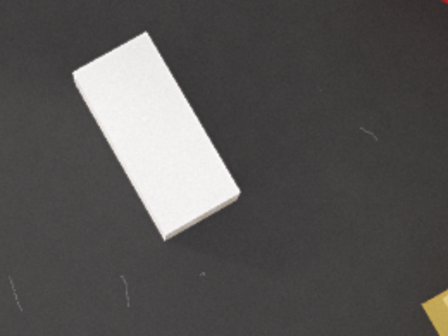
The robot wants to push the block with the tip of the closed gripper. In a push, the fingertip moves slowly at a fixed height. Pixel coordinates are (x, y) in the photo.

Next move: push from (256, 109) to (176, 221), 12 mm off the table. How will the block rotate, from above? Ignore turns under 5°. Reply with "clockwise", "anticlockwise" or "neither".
clockwise
